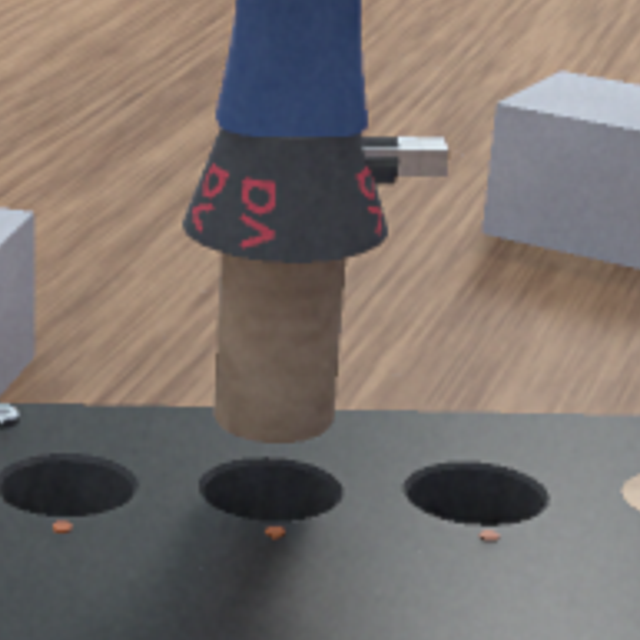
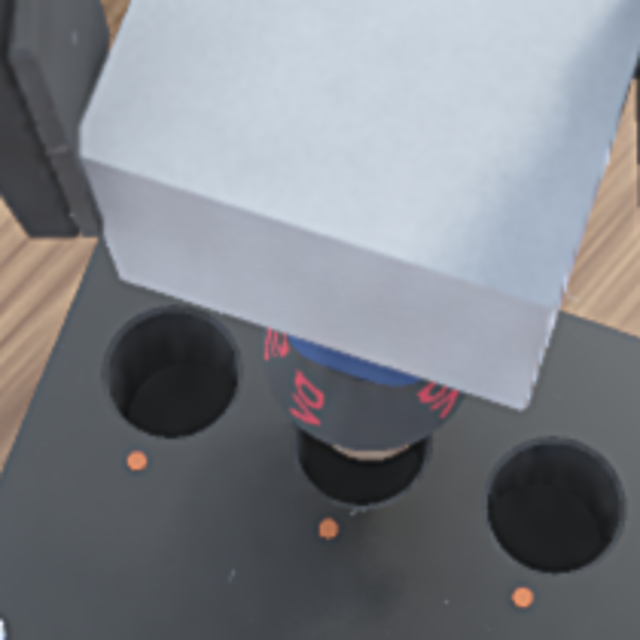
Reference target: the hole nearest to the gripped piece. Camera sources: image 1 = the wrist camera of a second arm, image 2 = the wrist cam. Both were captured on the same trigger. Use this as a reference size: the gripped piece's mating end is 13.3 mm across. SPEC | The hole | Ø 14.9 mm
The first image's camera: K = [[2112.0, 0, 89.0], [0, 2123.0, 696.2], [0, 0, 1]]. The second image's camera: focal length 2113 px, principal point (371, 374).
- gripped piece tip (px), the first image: (273, 419)
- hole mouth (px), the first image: (270, 488)
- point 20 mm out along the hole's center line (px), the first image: (280, 317)
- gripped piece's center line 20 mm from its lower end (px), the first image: (284, 243)
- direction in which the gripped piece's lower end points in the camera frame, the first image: [-0.01, 0.85, 0.52]
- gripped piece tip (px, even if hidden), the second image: (370, 401)
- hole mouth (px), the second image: (361, 439)
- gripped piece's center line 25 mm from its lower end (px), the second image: (370, 336)
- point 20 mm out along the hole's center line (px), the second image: (360, 393)
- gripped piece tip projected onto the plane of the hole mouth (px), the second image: (370, 417)
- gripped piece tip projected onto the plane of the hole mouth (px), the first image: (270, 477)
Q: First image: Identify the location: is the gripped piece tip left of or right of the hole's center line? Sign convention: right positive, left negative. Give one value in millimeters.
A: 0
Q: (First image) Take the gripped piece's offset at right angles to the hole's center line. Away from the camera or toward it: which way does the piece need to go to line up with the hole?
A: toward
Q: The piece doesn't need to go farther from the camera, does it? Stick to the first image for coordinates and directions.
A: No, it doesn't.
